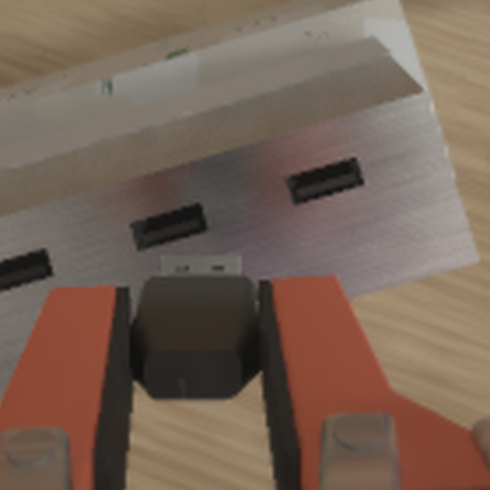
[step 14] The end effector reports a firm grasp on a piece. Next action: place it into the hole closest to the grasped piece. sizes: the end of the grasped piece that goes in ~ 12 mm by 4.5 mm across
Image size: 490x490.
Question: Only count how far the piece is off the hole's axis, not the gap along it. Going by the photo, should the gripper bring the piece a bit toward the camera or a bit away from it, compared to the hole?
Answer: A bit toward the camera, 1.5 mm.
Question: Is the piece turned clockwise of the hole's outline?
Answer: Yes.
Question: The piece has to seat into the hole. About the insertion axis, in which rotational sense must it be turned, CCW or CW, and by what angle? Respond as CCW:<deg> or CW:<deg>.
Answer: CCW:15
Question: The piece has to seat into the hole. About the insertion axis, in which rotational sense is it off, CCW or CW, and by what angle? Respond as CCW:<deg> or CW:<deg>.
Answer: CW:15
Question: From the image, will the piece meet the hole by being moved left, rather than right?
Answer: Yes
